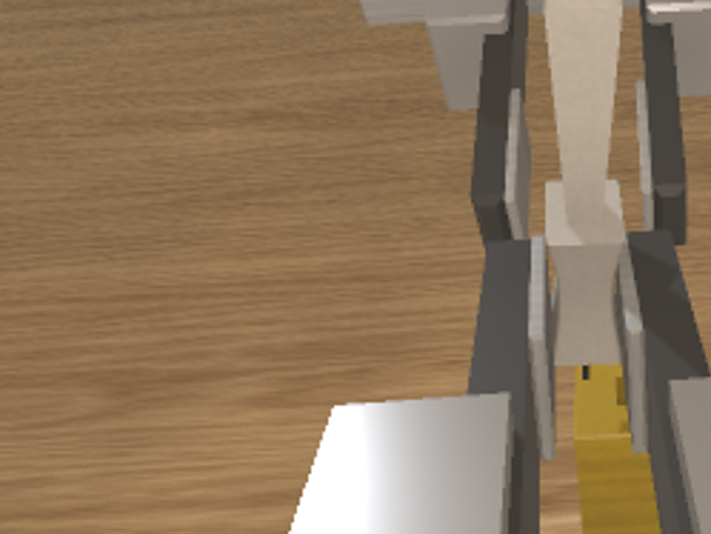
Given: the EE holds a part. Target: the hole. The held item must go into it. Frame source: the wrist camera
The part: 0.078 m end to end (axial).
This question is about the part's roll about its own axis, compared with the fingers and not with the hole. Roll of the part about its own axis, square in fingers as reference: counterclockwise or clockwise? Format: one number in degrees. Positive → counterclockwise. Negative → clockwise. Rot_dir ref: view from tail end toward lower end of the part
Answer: 0

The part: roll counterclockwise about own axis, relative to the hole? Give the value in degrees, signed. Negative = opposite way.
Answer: 2

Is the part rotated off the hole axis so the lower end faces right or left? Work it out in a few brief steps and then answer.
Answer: Lower end at (585, 366)
50 mm back along its center line: (581, 48)
If it were straight, that would be at (558, 25)
The difference has a component of 22.3 px right
At about 8.96 px/mm, that's 22.3 / 8.96 = 2.5 mm
Its tail end leans asin(2.5 / 50) = 3° that way, so its lower end points left
So: left

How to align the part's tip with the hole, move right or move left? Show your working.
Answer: Lower end at (585, 366), hole at (622, 390)
Gap along the axis ≈ 4.6 mm
Pushed straight in, it lands at (587, 391)
Its miss has a component of 35.2 px left
Scale that way ≈ 6.95 px/mm
Offset = 35.2 / 6.95 = 5.1 mm
So: right

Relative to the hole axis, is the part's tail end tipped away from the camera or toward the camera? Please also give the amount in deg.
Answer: 8° toward

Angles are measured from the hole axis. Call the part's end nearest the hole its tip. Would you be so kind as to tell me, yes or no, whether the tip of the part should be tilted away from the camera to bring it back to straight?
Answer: No

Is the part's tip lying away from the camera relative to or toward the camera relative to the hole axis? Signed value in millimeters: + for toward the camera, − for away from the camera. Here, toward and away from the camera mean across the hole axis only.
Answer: -0.3

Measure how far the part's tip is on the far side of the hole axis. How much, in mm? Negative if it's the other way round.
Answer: 0.3
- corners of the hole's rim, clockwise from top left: (616, 376), (627, 376), (629, 404), (617, 405)
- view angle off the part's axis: 43°
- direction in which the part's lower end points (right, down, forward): [-0.01, 0.77, 0.63]
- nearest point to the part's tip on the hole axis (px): (621, 365)
